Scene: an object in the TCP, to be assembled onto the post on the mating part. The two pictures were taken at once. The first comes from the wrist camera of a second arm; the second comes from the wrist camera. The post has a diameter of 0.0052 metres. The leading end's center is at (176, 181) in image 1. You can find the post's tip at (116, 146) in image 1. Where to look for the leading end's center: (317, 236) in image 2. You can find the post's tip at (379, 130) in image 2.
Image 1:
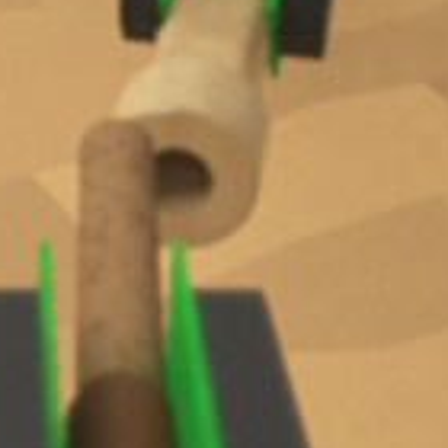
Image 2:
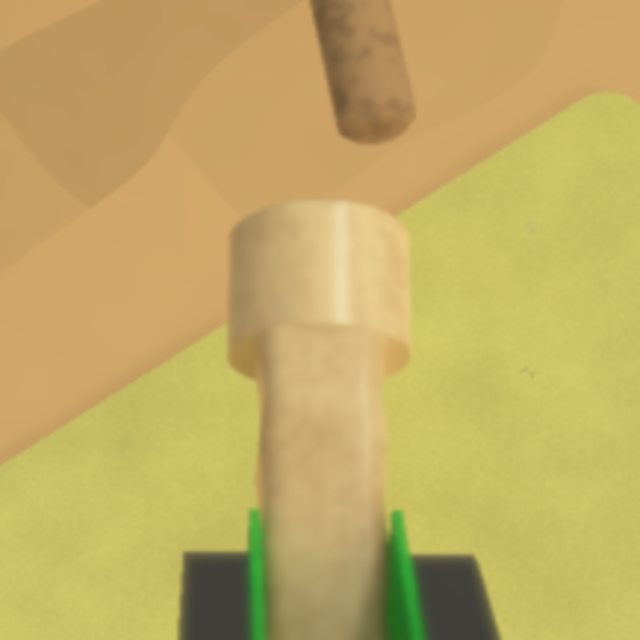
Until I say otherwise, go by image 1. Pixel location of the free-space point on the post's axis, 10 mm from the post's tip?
(115, 82)
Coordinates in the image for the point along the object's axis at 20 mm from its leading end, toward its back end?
(212, 65)
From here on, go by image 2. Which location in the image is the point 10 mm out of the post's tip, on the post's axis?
(410, 270)
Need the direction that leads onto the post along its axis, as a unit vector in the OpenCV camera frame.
[-0.17, -0.94, 0.31]
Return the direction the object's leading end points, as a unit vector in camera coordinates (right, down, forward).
[0.01, -0.95, 0.32]
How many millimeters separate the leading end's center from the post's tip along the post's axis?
4.5 mm
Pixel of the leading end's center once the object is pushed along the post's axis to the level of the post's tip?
(305, 176)
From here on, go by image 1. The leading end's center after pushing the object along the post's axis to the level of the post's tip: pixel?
(178, 211)
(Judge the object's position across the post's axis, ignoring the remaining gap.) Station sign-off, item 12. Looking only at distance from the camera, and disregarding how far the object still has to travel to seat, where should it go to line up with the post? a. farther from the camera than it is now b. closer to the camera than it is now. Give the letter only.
b
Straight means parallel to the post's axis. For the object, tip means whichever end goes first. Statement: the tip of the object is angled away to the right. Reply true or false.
false
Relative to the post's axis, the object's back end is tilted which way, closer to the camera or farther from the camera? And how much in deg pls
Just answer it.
0.9° farther
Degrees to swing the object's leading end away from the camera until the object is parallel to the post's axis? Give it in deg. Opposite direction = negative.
0.9
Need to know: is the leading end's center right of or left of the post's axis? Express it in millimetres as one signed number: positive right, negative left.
4.1
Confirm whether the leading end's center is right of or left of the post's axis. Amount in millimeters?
4.1 mm right
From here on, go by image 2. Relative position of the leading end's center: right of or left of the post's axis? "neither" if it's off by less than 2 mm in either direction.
left
